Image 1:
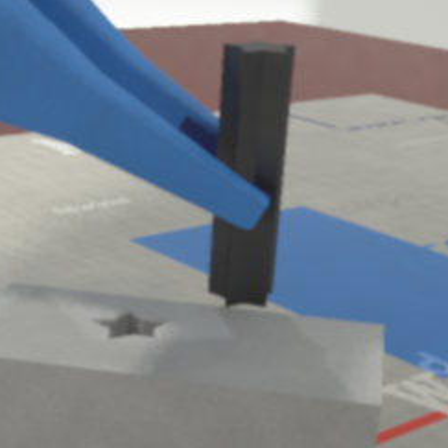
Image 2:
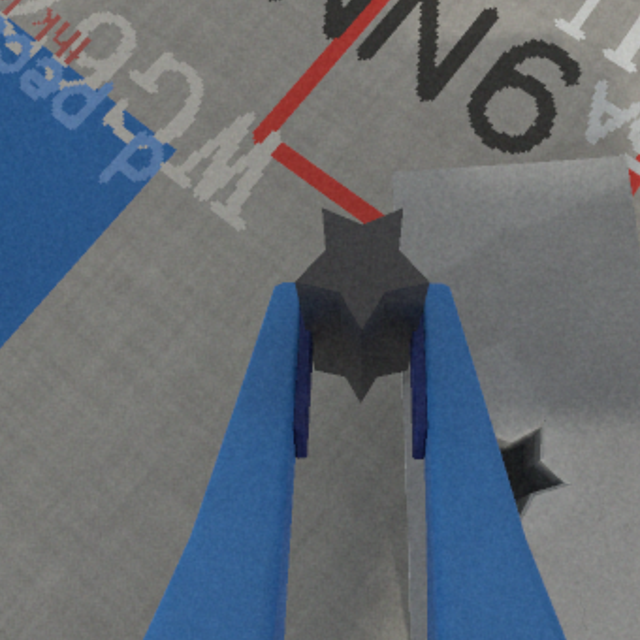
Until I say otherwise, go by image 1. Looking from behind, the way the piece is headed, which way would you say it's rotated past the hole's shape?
Clockwise.

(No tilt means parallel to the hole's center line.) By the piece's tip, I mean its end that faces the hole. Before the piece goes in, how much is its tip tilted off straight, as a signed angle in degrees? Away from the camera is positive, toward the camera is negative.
+2.3°

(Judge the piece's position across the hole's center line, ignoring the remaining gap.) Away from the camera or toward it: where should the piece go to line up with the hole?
Toward it

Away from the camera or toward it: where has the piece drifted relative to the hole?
Away from it

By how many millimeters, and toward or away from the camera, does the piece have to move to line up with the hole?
17.7 mm toward the camera.

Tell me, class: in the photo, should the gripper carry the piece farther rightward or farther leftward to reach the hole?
It should carry it farther leftward.

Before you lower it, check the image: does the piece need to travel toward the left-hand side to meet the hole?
Yes

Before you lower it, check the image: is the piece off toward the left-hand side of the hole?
No
